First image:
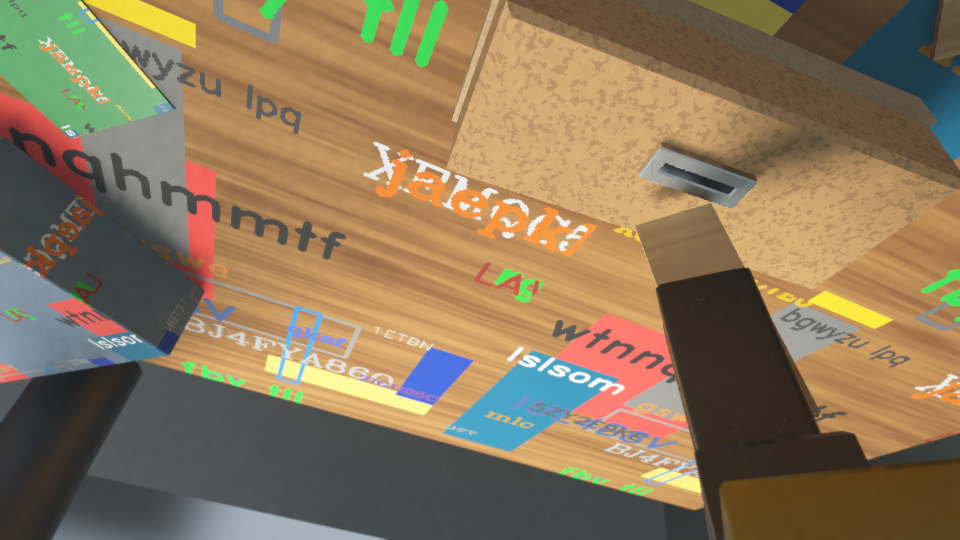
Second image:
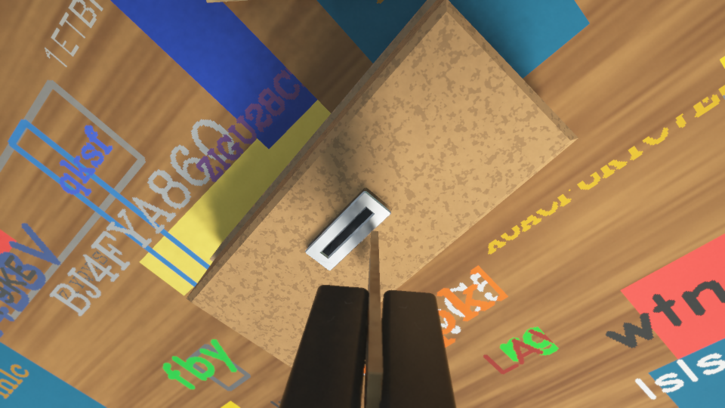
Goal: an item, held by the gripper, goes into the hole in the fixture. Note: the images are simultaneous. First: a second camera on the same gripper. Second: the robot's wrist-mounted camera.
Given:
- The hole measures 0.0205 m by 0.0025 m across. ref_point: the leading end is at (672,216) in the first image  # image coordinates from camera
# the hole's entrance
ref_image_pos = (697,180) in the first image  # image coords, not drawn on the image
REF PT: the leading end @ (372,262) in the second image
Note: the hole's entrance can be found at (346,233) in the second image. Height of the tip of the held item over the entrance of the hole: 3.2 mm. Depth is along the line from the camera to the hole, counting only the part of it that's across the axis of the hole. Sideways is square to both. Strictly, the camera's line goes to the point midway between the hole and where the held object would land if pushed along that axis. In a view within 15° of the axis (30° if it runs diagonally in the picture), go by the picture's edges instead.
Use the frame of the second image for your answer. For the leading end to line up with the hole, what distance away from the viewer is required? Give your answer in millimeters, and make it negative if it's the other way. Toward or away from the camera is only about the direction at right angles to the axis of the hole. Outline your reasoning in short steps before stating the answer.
The second image: leading end at (372,262), hole at (346,233)
The first image: leading end at (672,216), hole at (697,180)
Let g be the gap along the axis, d the offset away from the second image's camera, and s the offset to the right in the second image
s ≈ 9.0 mm
In the second image it looks 6.7 mm out along the axis: 0.52 g + 0.85 d - 0.06 s = 6.7
In the first image it looks 7.8 mm out along the axis: 0.68 g - 0.13 d + 0.72 s = 7.8
Solving: g = 3.2 mm, d = 6.6 mm
Answer: -6.6

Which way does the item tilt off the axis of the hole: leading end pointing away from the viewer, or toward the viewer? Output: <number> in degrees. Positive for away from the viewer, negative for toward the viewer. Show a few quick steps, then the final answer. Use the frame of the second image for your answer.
If it were straight, the item would be seen about 35° from end-on
It's seen about 25° from end-on
Its tail end leans 35 - 25 = 10° toward the viewer, so its leading end points away from the viewer
Answer: 10

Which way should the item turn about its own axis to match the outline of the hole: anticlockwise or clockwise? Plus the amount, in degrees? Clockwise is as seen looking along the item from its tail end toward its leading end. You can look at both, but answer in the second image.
Clockwise, 39°

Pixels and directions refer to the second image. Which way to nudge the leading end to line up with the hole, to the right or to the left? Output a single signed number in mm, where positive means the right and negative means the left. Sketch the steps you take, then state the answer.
Leading end at (372,262), hole at (346,233)
Gap along the axis ≈ 3.2 mm
Pushed straight in, it lands at (373,256)
Its miss has a component of 30.0 px to the right
Scale that way ≈ 3.35 px/mm
Offset = 30.0 / 3.35 = 9.0 mm
Answer: -9.0
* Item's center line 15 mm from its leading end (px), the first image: (690,257)
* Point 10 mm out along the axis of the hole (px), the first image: (703,207)
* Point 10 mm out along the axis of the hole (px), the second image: (342,252)
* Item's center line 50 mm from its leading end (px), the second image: (372,384)
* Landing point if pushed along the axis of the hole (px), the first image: (671,208)

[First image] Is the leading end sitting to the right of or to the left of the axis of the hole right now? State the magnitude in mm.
Left, 7.7 mm

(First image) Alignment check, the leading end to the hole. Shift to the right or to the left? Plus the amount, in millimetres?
Right, 7.7 mm
